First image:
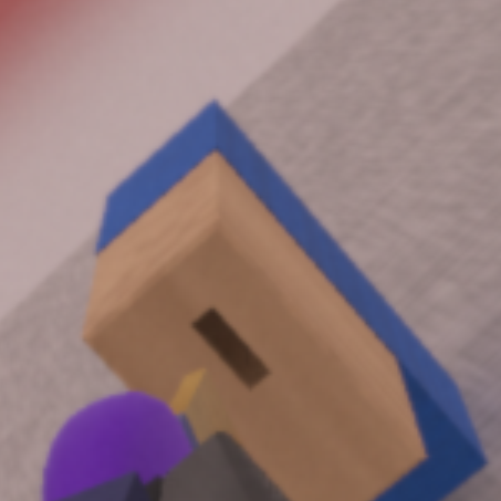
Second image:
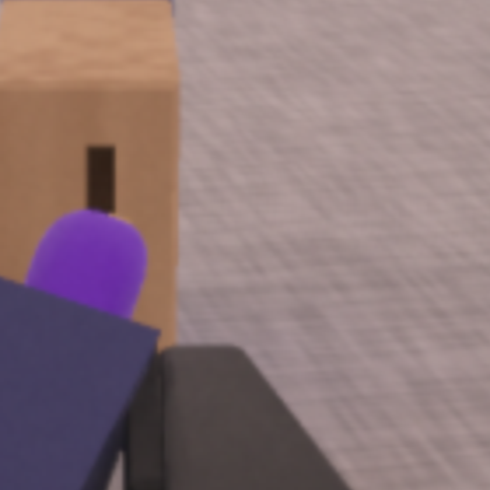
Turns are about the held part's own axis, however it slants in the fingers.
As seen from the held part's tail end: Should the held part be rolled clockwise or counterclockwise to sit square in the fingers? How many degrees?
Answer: counterclockwise, 17°
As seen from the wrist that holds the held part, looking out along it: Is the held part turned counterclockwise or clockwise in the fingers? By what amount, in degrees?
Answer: clockwise, 17°
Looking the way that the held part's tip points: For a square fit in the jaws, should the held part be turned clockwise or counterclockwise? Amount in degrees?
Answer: counterclockwise, 17°
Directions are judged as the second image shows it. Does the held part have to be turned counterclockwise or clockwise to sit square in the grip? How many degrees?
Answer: counterclockwise, 17°
